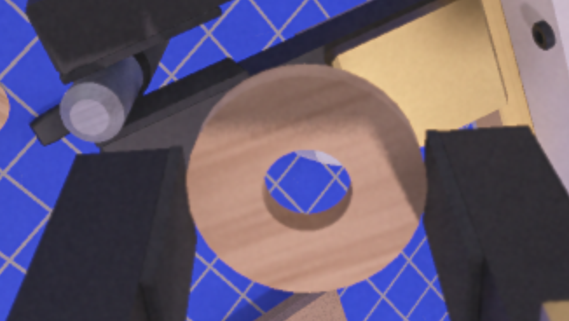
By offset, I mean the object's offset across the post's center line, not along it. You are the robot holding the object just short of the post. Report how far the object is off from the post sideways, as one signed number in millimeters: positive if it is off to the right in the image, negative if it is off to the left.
+31.0 mm
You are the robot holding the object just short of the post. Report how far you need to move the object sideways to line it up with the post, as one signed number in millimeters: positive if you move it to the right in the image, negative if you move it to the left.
-31.0 mm
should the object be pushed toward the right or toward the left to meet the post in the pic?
toward the left
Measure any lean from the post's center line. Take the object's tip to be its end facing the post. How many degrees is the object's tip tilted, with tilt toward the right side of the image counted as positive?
2°
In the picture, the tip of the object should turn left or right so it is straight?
left
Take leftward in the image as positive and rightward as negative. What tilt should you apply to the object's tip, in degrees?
2°
